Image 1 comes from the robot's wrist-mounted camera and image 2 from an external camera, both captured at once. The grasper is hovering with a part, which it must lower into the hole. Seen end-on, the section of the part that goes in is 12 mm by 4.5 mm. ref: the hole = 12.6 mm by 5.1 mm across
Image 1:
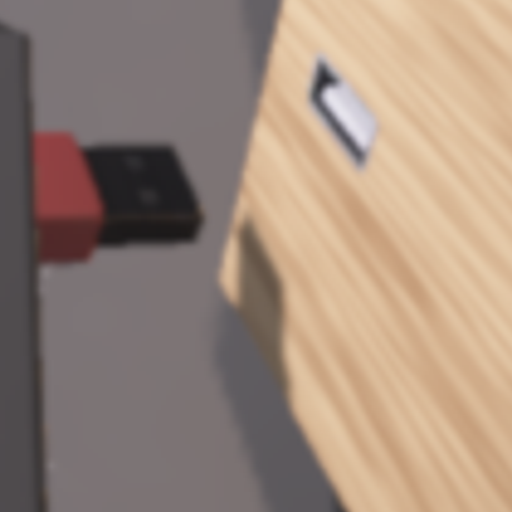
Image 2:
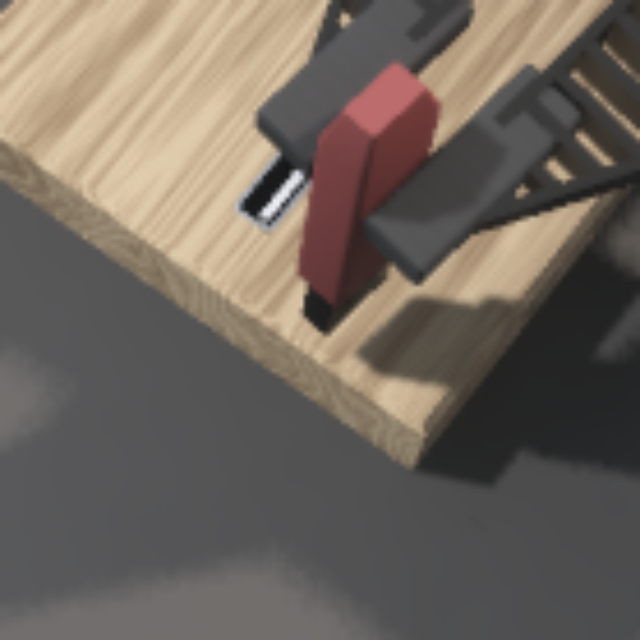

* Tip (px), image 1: (185, 192)
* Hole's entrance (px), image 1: (340, 111)
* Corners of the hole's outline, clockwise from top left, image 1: (319, 55), (375, 124), (362, 169), (308, 99)
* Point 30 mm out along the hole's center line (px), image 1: (44, 128)
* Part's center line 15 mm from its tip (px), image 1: (55, 197)
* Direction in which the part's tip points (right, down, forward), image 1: [0.97, -0.03, 0.25]
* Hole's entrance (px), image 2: (280, 184)
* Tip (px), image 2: (344, 296)
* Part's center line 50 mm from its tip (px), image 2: (381, 114)
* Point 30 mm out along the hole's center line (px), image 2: (305, 82)
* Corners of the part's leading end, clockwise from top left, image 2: (300, 315), (363, 255), (389, 277), (326, 337)
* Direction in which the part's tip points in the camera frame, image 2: [0.01, 0.42, 0.91]
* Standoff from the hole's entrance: 9 mm
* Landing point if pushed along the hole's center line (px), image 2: (336, 323)
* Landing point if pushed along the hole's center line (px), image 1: (260, 187)
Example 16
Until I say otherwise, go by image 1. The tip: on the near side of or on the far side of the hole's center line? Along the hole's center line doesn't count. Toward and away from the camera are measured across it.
Far side
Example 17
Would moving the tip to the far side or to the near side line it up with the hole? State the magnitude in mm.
Near side, 20 mm
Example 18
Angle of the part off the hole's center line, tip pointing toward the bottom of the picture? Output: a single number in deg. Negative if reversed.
2
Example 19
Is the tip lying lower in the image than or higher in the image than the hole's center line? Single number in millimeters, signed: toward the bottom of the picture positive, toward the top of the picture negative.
7
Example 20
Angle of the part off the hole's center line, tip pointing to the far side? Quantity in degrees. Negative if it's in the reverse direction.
1
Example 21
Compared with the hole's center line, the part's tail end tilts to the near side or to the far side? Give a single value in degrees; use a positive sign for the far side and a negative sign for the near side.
-1
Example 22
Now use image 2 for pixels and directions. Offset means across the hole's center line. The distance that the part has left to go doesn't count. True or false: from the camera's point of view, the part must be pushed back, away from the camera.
True
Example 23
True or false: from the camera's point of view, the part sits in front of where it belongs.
True
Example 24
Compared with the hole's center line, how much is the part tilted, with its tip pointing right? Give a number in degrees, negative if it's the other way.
2
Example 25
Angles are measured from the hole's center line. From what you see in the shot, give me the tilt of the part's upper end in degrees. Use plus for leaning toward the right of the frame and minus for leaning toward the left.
-2°
